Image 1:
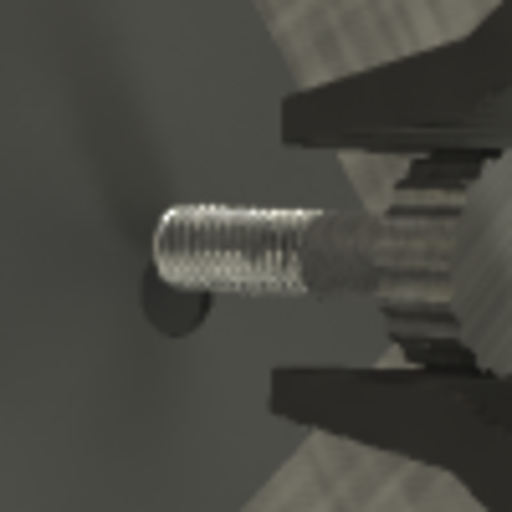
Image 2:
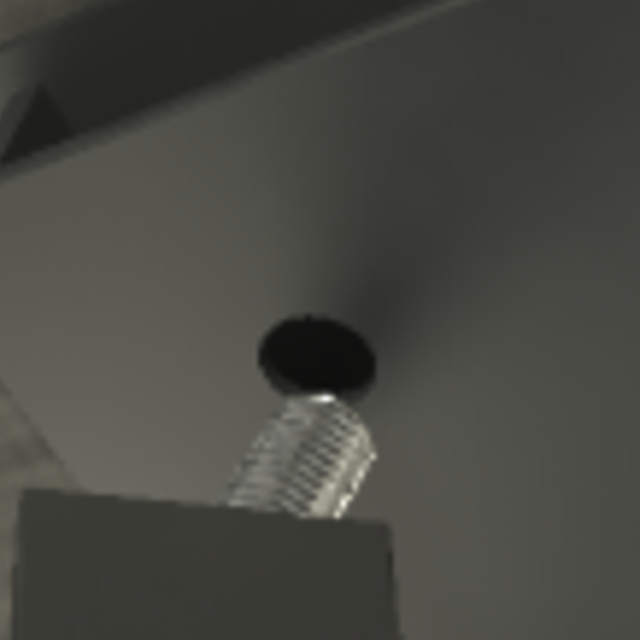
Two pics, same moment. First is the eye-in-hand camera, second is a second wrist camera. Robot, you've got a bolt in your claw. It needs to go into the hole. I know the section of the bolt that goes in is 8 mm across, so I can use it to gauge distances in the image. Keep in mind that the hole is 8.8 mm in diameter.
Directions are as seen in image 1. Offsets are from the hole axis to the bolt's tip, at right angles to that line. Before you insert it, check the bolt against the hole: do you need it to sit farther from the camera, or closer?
Farther

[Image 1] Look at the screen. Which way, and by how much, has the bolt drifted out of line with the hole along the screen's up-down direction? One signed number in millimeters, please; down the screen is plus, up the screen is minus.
-4 mm

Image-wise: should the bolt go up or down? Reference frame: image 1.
Down

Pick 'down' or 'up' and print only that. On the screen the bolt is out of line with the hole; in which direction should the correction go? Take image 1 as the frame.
down

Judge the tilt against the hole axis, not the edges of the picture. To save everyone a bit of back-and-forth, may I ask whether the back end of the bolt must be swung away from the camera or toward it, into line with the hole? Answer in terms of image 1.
Toward

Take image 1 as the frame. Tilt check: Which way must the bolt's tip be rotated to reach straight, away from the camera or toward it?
The tip must be rotated 10° away from the camera.

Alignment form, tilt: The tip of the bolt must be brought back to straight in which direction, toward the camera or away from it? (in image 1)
The tip must be brought back 10° away from the camera.
